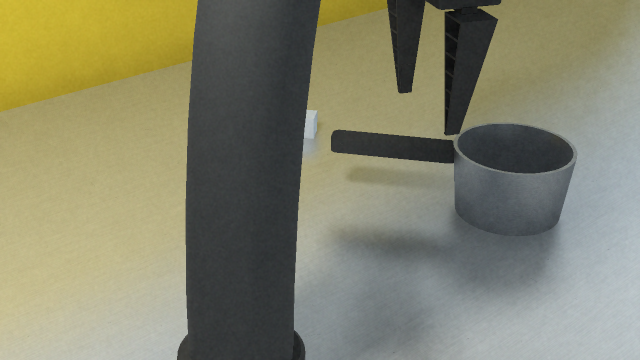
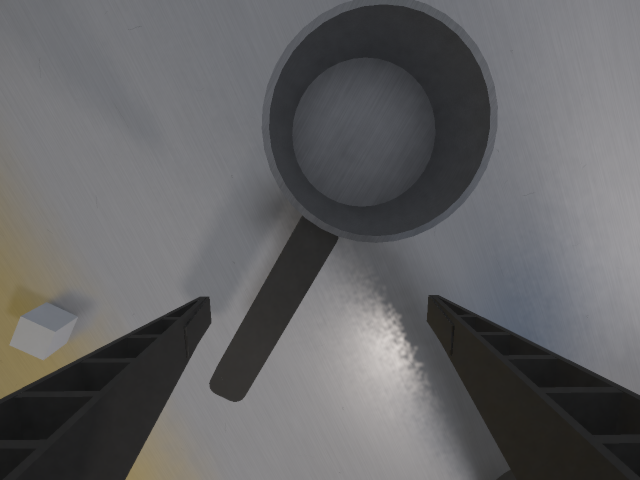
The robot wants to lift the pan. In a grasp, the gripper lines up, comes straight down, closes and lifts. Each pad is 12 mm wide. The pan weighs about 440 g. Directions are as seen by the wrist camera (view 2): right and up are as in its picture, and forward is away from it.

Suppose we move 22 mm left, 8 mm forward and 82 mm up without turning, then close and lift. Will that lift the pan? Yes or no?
No

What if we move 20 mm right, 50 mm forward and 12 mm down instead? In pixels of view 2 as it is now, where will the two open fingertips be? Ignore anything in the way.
(271, 314) and (436, 312)

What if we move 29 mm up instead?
(210, 243) and (427, 242)
